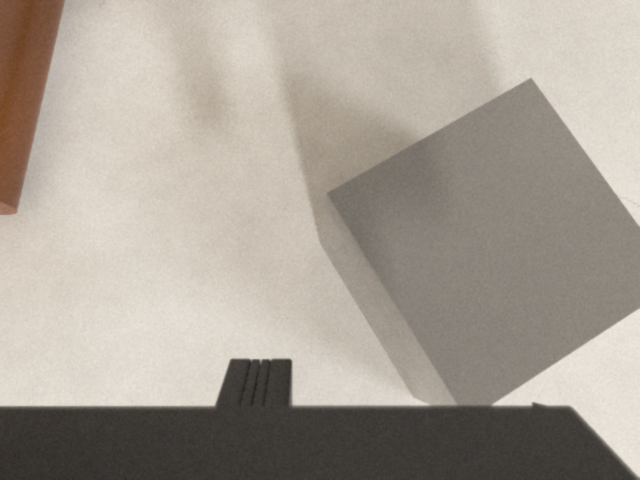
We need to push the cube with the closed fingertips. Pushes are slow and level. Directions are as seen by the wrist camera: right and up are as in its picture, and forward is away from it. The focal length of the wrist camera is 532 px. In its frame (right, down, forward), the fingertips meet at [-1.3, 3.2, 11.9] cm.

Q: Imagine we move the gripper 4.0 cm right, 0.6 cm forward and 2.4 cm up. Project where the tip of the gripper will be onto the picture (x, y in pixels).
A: [432, 272]

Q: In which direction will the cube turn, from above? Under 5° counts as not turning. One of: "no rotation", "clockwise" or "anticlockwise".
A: no rotation
